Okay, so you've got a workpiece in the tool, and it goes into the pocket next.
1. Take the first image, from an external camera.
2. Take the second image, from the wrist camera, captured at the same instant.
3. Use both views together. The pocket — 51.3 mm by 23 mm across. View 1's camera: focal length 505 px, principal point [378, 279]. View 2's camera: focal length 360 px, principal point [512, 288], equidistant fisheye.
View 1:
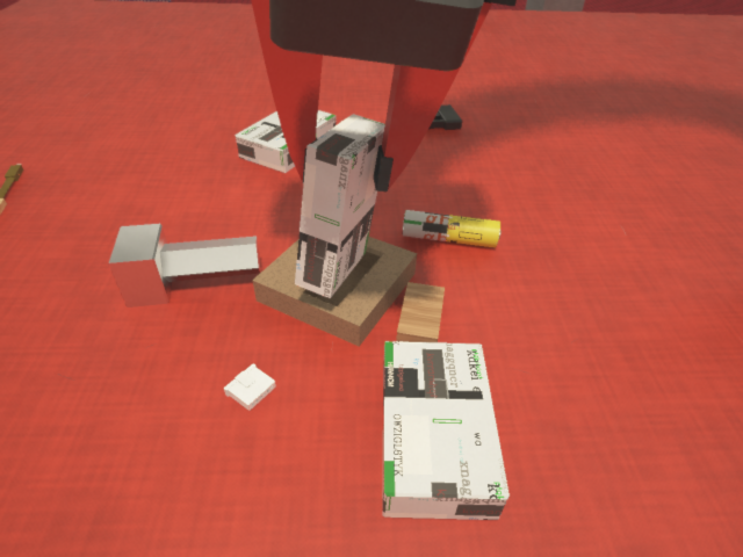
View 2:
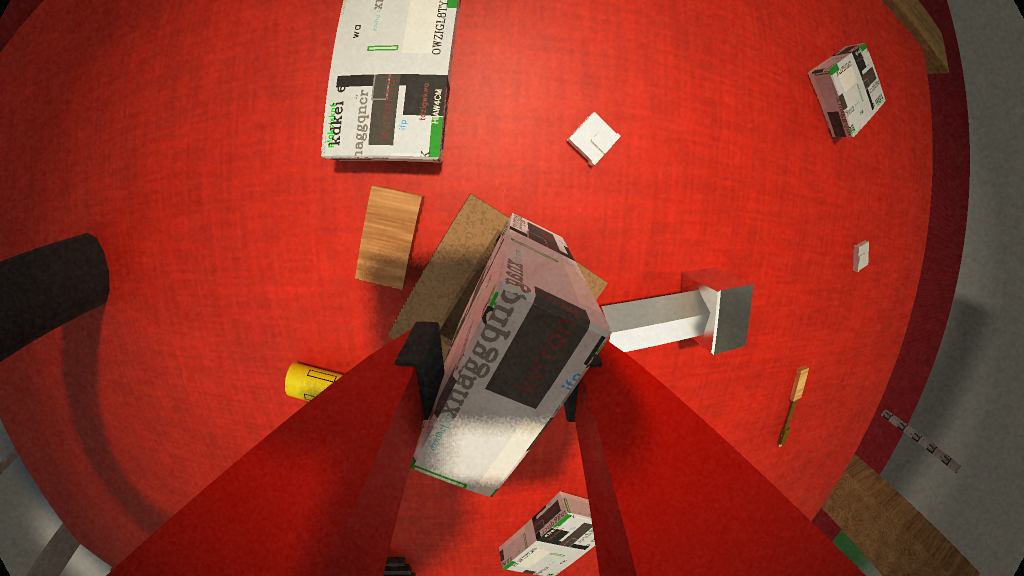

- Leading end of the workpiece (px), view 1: [332, 268]
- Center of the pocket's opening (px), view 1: [343, 271]
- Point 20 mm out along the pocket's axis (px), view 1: [343, 244]
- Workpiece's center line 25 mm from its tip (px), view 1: [337, 231]
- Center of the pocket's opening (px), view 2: [490, 300]
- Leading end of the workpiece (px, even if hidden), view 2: [508, 280]
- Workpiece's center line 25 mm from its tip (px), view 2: [506, 305]
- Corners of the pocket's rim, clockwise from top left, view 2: [499, 235], [545, 264], [481, 358], [437, 335]
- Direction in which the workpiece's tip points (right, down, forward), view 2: [0.02, -0.34, 0.94]
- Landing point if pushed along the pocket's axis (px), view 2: [505, 272]
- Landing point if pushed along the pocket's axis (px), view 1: [332, 284]

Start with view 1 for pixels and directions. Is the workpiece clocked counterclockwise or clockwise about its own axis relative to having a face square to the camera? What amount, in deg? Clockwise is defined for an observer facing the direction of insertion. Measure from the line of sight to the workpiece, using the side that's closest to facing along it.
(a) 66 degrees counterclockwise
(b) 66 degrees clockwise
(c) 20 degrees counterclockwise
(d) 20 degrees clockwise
d

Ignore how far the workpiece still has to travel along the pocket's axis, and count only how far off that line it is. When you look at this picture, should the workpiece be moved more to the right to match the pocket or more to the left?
right

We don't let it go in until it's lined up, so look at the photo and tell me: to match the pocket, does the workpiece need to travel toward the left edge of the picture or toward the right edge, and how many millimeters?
Toward the right edge, 6.7 mm

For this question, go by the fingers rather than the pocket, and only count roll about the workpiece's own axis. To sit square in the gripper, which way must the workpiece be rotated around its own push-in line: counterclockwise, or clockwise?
It must be rotated counterclockwise, by 26 degrees.

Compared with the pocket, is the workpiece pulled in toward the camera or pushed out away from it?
Pulled in

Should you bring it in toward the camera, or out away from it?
Out away from it

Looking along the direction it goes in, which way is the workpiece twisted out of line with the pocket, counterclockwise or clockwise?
It's twisted 7° counterclockwise out of line.

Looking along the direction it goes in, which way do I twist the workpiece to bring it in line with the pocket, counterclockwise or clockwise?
Twist it 7° clockwise.

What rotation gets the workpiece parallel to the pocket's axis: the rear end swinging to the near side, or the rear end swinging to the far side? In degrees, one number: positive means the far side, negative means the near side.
-3

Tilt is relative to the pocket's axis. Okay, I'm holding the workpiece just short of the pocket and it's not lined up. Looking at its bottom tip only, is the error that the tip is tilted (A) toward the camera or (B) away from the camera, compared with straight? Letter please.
A

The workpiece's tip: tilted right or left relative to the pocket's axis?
Left

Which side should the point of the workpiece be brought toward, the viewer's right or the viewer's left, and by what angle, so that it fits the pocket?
The viewer's right, 8°
